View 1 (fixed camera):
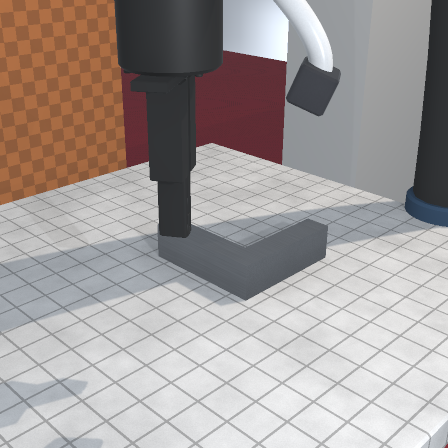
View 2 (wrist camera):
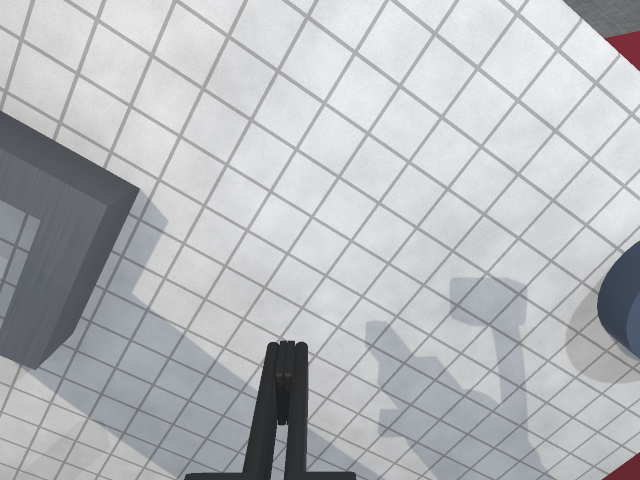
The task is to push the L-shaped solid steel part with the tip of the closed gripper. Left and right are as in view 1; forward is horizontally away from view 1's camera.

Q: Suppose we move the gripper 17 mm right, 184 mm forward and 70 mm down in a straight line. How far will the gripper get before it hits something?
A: All the way
